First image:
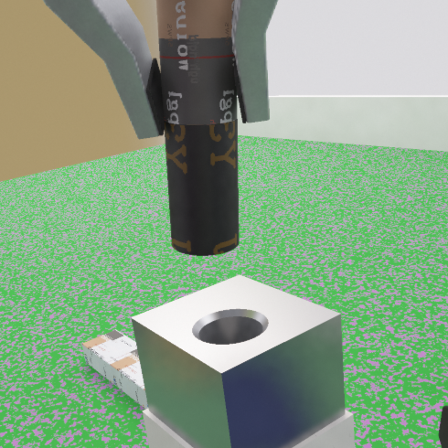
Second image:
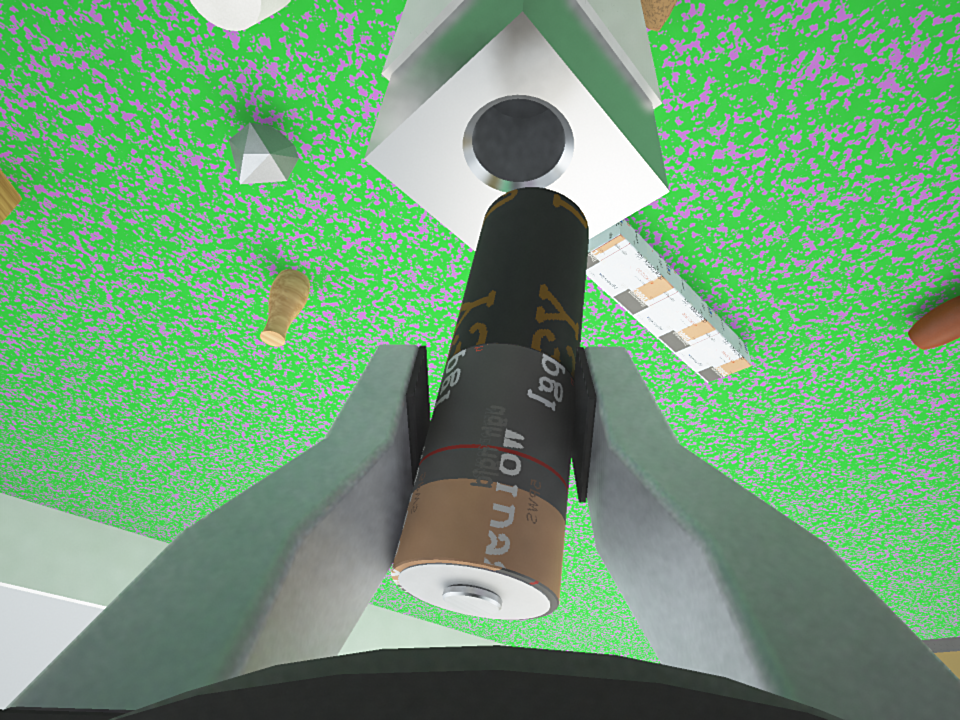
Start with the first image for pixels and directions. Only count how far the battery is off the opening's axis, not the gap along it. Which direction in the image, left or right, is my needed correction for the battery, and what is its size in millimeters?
Right, 4.5 mm

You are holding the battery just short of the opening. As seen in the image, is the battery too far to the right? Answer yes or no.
No

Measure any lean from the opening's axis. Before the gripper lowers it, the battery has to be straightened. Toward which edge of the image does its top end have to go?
Left

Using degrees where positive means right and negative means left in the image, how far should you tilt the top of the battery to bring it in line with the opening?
-5°

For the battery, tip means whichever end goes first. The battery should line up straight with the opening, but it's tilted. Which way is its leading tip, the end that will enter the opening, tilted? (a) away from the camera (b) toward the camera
a

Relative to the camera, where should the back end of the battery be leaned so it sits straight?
Away from the camera

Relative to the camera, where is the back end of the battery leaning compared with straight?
Toward the camera
